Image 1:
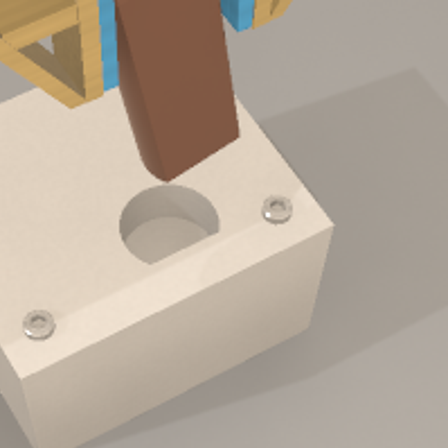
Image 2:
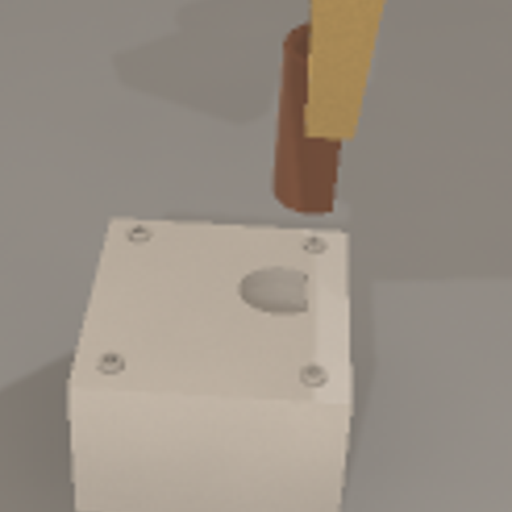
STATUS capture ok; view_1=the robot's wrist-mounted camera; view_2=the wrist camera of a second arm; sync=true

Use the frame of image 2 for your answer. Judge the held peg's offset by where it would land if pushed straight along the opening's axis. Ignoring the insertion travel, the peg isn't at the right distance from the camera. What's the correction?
Bring it closer to the camera.

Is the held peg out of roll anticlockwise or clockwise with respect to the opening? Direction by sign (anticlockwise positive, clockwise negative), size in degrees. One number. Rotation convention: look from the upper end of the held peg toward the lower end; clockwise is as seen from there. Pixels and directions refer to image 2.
0

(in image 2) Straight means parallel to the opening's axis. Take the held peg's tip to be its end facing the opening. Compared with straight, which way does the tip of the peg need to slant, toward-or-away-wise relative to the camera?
Toward the camera

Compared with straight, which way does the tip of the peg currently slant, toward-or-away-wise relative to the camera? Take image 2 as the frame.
Away from the camera
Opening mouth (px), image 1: (169, 225)
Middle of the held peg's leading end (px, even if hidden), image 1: (189, 143)
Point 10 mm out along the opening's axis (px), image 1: (170, 172)
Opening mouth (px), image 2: (280, 290)
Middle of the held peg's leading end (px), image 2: (310, 191)
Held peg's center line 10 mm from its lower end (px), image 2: (316, 140)
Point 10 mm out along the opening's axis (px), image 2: (284, 236)
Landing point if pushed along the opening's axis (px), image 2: (302, 289)
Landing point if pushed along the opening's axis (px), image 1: (185, 242)
